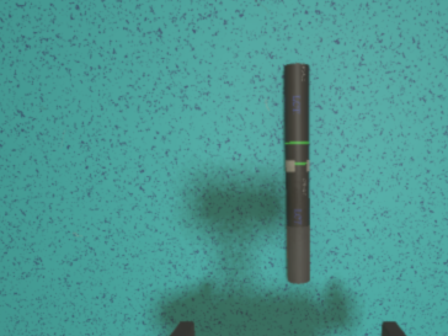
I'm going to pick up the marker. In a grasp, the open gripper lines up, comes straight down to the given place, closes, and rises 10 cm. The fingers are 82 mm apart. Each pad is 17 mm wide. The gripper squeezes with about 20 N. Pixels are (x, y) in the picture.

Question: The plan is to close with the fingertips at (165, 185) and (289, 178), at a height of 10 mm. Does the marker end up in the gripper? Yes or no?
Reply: No
